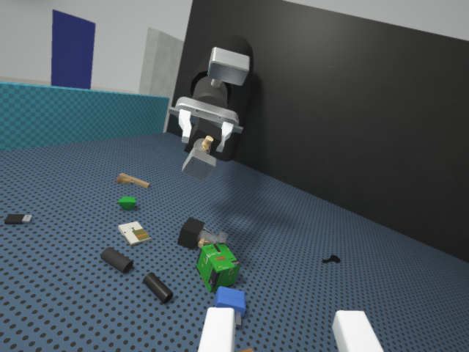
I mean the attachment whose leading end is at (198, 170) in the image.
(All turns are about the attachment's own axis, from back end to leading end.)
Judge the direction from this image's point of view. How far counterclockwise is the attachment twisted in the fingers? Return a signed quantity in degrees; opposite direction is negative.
-14.5
